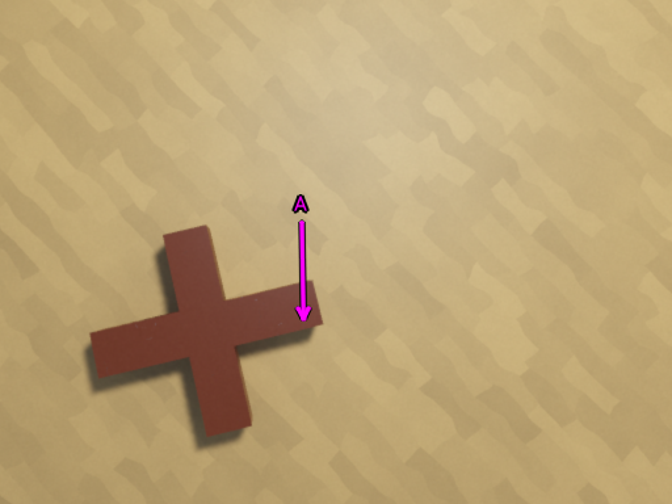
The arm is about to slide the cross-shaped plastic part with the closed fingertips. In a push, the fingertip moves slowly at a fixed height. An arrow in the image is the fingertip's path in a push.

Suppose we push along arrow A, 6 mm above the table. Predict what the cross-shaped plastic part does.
It slides, and turns clockwise by about 20° (seen from above).
